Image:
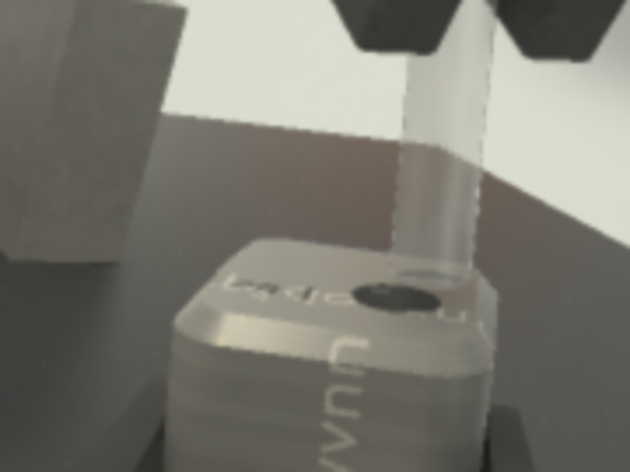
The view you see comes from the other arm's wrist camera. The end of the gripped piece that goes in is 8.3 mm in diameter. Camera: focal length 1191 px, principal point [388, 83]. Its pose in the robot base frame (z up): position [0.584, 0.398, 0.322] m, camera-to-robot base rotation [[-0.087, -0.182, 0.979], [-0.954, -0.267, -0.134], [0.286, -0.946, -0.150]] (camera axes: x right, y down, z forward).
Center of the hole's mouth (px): [396, 298]
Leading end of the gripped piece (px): [429, 280]
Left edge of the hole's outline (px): [350, 292]
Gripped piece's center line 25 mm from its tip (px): [452, 34]
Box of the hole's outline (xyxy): [350, 284, 441, 313]
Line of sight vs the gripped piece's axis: 75°
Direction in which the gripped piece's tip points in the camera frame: [-0.09, 0.99, 0.09]
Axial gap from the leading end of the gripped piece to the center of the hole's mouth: 2 mm
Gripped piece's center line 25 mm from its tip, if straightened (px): [457, 35]
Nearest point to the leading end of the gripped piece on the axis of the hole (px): [397, 282]
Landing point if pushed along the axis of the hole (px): [427, 295]
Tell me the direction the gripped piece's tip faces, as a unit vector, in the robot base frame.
[-0.08, -0.19, -0.98]
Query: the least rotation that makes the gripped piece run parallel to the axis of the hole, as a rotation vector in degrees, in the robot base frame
[1, -2, 0]
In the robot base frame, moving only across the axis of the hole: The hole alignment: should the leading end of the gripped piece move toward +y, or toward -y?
+y
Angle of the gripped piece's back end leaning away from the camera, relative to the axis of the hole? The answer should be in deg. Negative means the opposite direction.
2
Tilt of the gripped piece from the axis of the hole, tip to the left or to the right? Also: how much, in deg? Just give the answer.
Right, 1°
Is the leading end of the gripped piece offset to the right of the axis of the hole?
Yes
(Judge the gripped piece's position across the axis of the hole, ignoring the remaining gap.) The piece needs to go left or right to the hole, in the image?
Left
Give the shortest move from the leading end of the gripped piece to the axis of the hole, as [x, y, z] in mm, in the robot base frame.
[-1.6, 3.3, -0.5]
